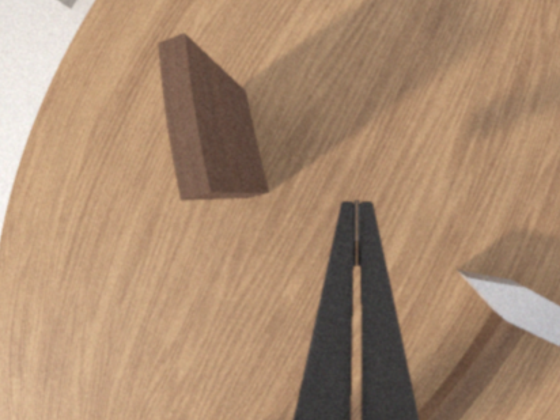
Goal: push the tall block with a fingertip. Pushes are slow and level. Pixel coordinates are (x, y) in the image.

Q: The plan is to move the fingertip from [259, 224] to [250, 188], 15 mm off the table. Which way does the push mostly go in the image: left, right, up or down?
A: up

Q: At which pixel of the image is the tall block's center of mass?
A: [220, 131]

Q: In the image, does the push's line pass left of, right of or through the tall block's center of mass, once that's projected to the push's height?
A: Through it

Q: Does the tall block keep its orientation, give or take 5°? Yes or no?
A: Yes
